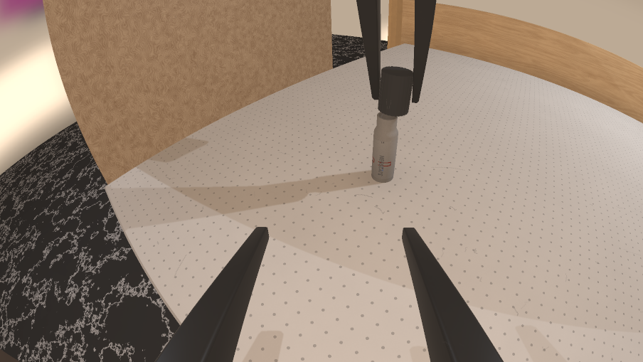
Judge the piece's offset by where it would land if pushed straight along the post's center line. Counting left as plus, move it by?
4.0 mm
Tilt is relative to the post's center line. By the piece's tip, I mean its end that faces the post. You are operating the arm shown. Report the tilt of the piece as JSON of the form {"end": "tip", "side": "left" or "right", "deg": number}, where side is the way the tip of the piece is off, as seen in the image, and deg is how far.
{"end": "tip", "side": "left", "deg": 3}
